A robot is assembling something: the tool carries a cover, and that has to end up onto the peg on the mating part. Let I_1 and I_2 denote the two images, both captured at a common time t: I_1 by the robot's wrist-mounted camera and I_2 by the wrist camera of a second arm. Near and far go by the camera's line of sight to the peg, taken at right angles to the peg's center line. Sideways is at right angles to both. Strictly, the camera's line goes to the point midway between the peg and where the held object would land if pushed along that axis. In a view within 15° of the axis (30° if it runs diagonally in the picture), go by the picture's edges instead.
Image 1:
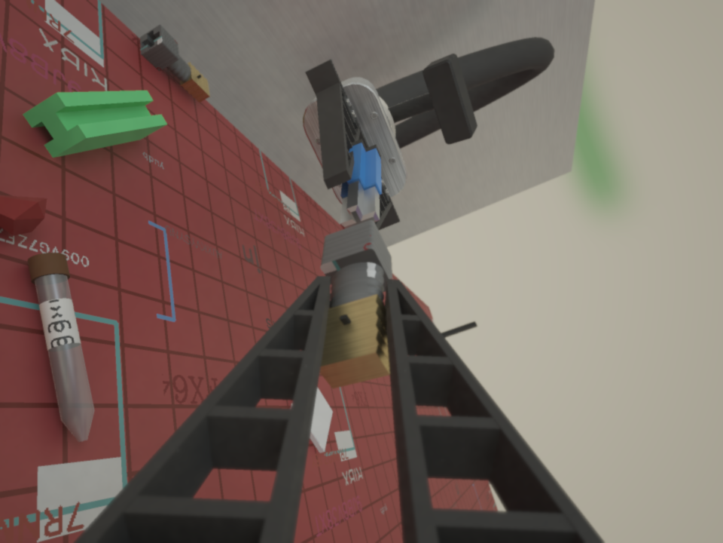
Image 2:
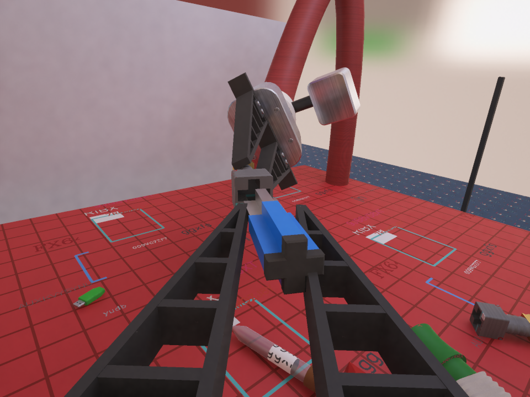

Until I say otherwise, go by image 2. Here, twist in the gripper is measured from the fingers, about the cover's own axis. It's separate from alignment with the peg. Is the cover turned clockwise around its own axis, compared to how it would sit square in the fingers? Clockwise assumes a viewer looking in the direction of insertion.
No

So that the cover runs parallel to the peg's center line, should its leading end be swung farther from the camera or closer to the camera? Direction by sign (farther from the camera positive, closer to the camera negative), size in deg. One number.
0.0

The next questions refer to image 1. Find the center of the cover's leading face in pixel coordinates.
x=358, y=247

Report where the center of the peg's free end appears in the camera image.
x=359, y=223

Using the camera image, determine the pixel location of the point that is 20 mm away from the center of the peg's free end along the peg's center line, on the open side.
x=358, y=250

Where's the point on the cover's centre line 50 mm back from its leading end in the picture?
x=354, y=336

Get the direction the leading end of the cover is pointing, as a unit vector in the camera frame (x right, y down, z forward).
[0.02, -0.65, 0.76]

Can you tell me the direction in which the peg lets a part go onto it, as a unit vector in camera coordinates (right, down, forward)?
[0.02, -0.65, 0.76]

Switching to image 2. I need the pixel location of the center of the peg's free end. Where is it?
x=259, y=204

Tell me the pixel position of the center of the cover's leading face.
x=254, y=195

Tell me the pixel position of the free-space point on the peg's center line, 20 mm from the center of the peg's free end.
x=254, y=193

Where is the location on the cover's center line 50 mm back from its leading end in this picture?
x=243, y=175

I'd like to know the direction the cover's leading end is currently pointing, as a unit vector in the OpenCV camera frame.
[0.19, 0.29, -0.94]

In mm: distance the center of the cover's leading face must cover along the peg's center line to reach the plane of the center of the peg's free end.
18 mm

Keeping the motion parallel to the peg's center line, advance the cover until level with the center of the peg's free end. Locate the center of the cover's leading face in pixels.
x=259, y=204

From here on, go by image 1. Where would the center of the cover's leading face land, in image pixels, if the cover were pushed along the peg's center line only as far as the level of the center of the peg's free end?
x=359, y=224
